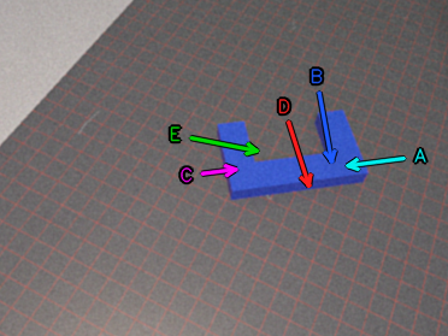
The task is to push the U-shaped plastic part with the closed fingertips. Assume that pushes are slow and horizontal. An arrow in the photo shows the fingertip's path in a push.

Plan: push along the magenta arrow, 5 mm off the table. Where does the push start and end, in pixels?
From [202, 173] to [235, 169]

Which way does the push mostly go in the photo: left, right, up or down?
right

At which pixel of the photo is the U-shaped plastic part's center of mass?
[291, 160]

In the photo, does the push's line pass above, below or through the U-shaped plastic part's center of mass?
Through it

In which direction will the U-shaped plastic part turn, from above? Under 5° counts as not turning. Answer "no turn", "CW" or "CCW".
no turn
